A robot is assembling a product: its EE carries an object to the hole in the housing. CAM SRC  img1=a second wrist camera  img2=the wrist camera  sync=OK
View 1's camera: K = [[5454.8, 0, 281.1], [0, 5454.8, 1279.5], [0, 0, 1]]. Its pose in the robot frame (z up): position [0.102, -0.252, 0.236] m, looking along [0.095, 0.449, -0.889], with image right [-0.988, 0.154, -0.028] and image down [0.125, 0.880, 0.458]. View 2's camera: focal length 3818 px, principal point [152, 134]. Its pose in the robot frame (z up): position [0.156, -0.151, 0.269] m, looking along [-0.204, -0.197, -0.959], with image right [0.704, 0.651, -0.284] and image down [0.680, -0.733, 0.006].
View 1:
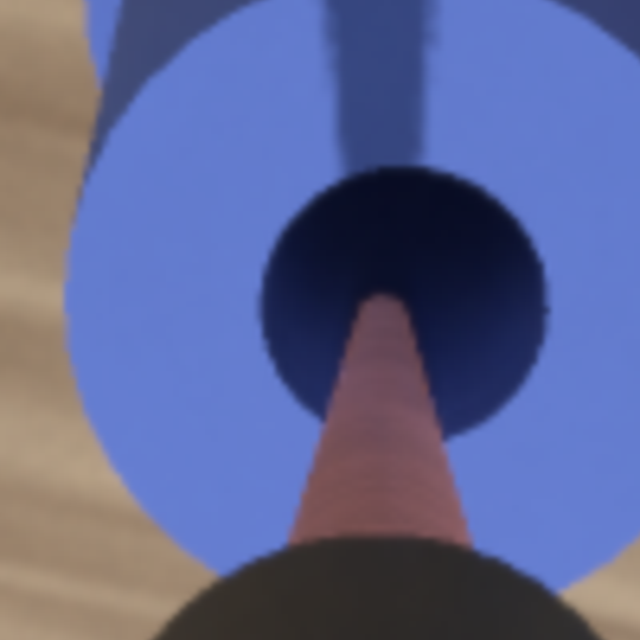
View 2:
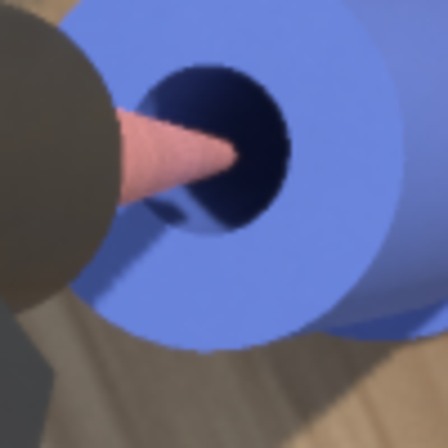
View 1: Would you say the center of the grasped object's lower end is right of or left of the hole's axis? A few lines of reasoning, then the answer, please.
Tip at [382, 320], hole at [404, 307]
Gap along the axis ≈ 0.2 mm
Pushed straight in, it lands at [382, 319]
Its miss has a component of 21.1 px left
Scale that way ≈ 27.94 px/mm
Offset = 21.1 / 27.94 = 0.8 mm
Answer: left
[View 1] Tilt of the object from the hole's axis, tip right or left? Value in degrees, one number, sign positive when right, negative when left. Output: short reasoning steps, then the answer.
Tip at [382, 320]
30 mm back along its center line: [379, 612]
If it were straight, that would be at [371, 613]
The difference has a component of 7.6 px right
At about 32.36 px/mm, that's 7.6 / 32.36 = 0.2 mm
Its rear end leans asin(0.2 / 30) = 0° that way
Answer: 0
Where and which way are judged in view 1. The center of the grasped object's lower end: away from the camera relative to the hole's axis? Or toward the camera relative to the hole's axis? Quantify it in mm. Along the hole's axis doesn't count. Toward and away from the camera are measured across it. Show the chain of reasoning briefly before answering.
View 1: tip at [382, 320], hole at [404, 307]
View 2: tip at [220, 155], hole at [207, 150]
Let g be the gap along the axis, d the offset away from view 1's camera, and s the offset to the right in view 1
s ≈ -0.8 mm
In view 1 it looks 0.5 mm out along the axis: 0.3 g + 0.96 d + 0.01 s = 0.5
In view 2 it looks -0.7 mm out along the axis: 0.27 g - 0.79 d + 0.55 s = -0.7
Solving: g = 0.3 mm, d = 0.4 mm
Answer: 0.4 mm away
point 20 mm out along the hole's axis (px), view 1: [399, 491]
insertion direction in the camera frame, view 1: [0.03, -0.46, 0.89]
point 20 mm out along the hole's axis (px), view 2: [110, 153]
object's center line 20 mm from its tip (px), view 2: [121, 157]
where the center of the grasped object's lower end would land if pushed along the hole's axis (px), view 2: [220, 155]
